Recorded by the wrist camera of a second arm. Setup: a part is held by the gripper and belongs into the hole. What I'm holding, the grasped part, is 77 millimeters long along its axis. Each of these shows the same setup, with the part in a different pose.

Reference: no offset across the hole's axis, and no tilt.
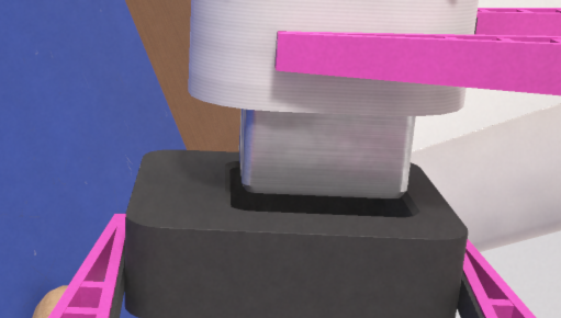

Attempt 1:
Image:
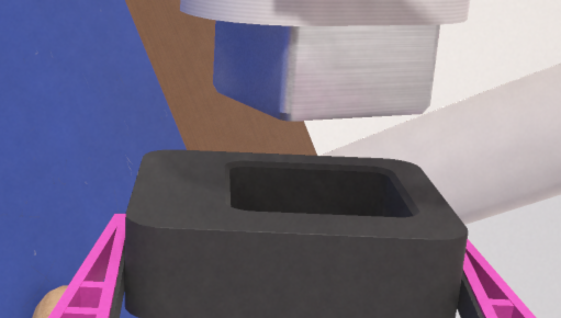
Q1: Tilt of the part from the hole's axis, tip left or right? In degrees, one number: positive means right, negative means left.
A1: 0
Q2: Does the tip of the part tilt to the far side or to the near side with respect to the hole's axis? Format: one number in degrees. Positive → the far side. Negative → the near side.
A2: 0
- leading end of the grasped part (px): (316, 101)
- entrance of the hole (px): (315, 186)
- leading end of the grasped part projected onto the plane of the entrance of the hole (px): (308, 195)

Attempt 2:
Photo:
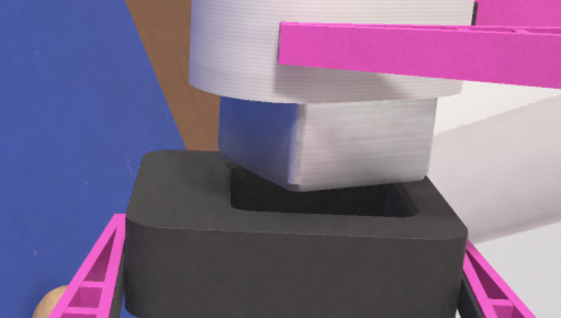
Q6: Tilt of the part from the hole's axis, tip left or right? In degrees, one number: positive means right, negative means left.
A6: 0
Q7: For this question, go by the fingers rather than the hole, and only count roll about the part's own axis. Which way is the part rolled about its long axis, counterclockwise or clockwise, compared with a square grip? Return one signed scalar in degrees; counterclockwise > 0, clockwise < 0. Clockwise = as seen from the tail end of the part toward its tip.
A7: 26
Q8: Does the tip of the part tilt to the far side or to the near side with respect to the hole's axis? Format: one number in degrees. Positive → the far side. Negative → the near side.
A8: -1
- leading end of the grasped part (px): (319, 167)
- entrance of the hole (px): (315, 186)
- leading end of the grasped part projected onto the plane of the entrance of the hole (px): (316, 192)

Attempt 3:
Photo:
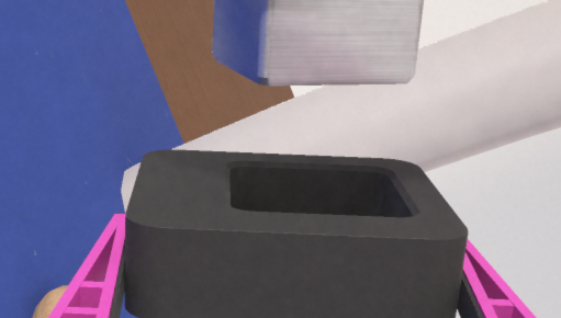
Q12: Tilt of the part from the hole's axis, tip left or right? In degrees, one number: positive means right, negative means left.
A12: 0
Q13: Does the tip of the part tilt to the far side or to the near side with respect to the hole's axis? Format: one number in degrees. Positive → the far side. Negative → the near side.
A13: 0
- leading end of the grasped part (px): (308, 71)
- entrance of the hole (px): (315, 186)
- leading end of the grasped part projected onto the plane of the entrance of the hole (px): (298, 185)

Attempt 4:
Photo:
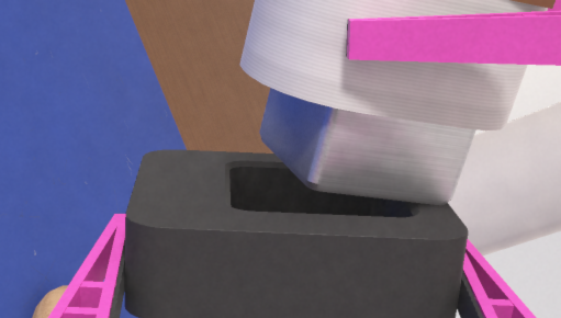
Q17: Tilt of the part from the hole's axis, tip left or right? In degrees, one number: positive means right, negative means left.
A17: -10
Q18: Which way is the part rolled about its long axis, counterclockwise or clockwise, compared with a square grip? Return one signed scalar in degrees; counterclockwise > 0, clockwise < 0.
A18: 17
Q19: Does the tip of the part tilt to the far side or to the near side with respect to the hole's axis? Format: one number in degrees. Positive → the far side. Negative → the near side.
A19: 1
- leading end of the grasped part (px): (350, 170)
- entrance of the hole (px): (315, 186)
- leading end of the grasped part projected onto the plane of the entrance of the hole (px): (348, 188)
